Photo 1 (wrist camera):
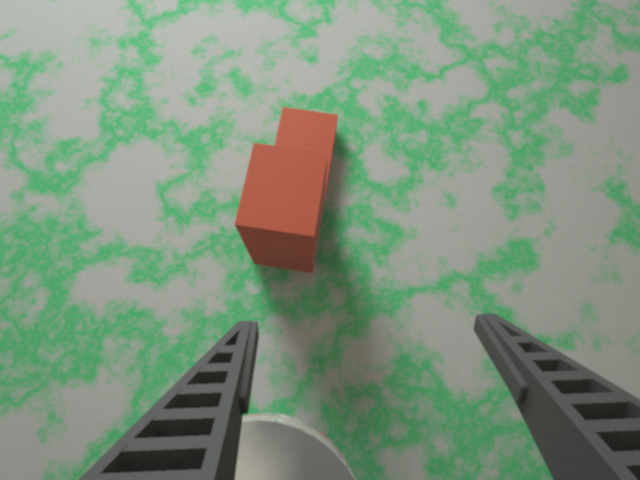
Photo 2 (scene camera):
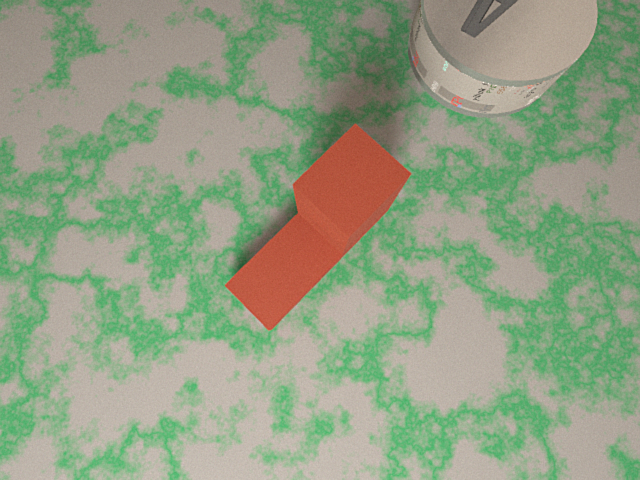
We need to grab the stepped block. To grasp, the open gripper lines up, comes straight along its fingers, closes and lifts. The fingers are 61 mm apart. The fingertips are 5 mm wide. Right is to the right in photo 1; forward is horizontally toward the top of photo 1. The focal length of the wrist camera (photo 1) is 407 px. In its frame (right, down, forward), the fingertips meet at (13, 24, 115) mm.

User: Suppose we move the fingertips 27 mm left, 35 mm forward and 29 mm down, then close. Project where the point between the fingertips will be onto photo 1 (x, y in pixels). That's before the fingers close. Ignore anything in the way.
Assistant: (280, 239)

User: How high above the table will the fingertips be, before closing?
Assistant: 54 mm

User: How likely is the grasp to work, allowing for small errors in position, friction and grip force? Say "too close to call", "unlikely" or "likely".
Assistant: unlikely

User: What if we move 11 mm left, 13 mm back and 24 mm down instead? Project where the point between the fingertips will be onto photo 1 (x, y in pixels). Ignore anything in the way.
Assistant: (325, 375)

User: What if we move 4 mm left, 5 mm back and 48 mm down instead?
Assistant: (341, 353)

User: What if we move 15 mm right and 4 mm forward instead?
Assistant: (419, 310)

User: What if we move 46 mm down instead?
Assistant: (351, 339)

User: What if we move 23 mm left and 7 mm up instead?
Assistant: (282, 321)

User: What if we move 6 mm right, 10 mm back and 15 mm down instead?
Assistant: (380, 364)

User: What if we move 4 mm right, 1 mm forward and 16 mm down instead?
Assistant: (371, 326)

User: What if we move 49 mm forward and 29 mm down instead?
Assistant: (352, 207)
